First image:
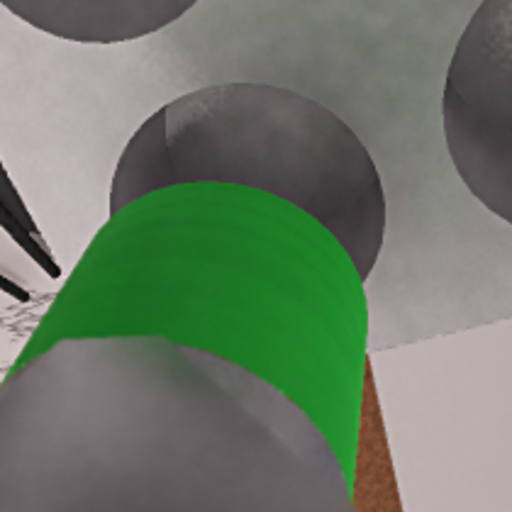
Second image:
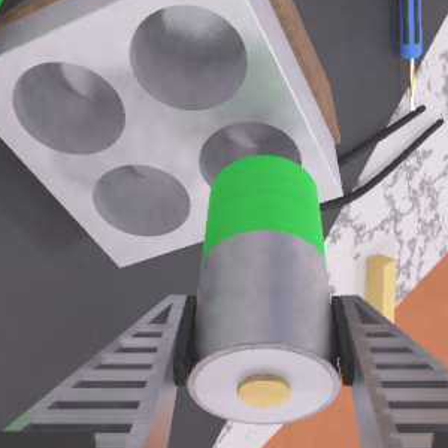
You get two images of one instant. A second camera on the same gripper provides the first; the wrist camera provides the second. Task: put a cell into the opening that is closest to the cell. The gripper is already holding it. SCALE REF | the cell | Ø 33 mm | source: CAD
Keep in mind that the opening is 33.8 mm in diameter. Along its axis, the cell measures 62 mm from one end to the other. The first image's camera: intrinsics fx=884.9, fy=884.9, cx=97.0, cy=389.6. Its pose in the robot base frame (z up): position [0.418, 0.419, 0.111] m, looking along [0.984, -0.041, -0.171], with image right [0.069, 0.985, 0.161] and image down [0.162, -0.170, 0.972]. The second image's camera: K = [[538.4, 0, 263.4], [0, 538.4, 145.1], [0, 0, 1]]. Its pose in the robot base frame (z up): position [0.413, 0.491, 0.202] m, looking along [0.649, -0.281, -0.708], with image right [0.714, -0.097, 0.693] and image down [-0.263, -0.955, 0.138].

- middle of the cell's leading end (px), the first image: (215, 318)
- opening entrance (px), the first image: (241, 221)
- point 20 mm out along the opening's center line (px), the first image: (211, 303)
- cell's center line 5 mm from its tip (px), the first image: (207, 342)
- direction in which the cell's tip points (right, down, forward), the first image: [0.28, -0.58, 0.76]
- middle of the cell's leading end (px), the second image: (263, 197)
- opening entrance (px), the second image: (250, 164)
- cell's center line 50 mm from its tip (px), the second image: (263, 342)
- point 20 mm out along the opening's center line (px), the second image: (248, 206)
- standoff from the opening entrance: 16 mm
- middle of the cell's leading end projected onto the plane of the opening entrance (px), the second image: (263, 164)
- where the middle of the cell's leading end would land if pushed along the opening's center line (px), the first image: (238, 253)
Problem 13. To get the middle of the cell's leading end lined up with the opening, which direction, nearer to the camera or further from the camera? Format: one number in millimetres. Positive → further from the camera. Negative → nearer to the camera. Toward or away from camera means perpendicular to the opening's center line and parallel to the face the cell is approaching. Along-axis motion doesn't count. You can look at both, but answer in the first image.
-4
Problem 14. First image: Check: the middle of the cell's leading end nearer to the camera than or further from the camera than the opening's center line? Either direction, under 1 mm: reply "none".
further
